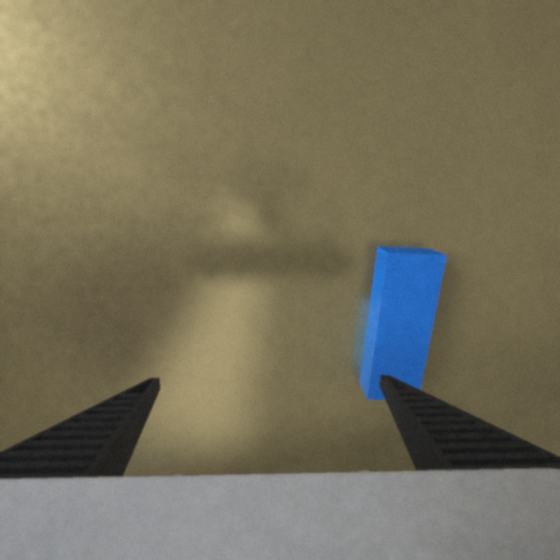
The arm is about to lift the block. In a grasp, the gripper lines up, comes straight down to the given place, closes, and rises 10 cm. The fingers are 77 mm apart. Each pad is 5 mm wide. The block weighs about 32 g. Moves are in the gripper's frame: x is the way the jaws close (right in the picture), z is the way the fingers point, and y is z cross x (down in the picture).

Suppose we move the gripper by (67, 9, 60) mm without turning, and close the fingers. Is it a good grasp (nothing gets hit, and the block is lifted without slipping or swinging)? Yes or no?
Yes

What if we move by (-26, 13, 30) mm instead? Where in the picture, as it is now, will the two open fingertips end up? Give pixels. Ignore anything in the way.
(125, 369) and (299, 367)

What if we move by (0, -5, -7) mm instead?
(151, 383) and (388, 380)
